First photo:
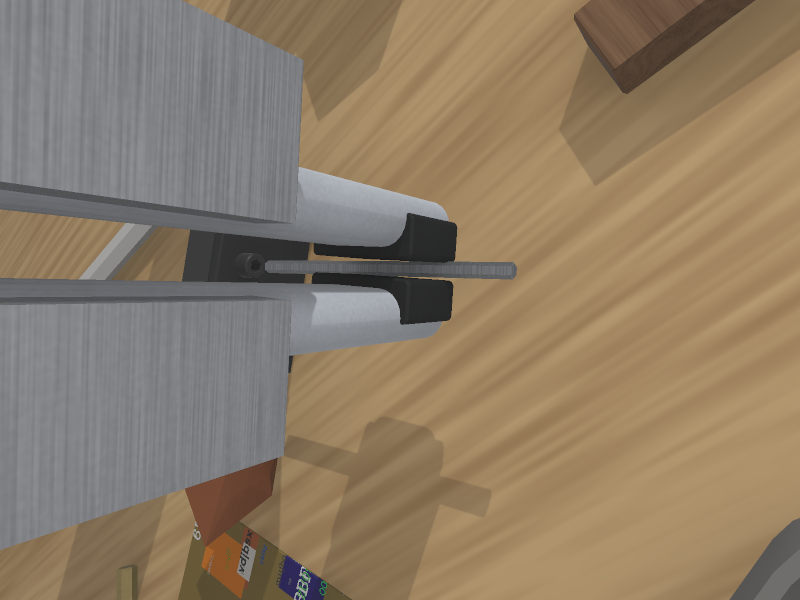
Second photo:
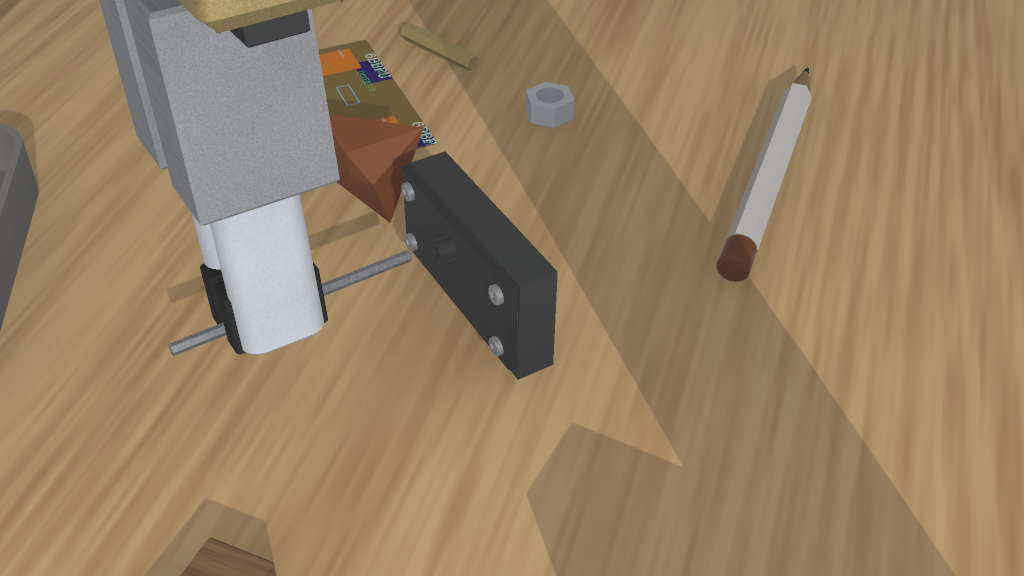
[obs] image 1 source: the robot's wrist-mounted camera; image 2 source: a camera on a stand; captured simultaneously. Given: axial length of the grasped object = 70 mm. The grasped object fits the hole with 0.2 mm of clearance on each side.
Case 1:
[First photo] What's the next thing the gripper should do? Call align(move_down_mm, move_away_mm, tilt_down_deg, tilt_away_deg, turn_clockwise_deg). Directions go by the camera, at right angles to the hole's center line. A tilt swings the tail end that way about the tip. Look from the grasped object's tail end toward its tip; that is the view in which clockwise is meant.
align(0.1, 2.4, 2, 0, 8)
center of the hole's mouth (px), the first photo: (256, 265)
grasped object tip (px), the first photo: (268, 266)
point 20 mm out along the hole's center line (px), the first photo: (307, 269)
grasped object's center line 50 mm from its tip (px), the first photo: (427, 269)
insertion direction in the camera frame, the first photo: [-0.82, -0.08, 0.57]
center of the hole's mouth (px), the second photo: (435, 252)
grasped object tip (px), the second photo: (409, 255)
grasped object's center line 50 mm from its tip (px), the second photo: (242, 321)
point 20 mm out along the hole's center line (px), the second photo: (371, 276)
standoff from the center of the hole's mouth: 8.0 mm
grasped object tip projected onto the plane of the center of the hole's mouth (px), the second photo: (435, 246)
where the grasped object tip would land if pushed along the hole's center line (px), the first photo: (249, 265)
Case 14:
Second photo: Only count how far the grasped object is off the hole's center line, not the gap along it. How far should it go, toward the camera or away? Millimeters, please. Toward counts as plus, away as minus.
-1.5 mm
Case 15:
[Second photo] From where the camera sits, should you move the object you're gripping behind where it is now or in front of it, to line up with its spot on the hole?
Behind
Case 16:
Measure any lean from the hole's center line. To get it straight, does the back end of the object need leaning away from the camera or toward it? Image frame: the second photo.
Away from the camera
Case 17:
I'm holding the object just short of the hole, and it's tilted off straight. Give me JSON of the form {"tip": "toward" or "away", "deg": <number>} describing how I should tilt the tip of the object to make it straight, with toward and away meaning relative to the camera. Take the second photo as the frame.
{"tip": "toward", "deg": 1.5}
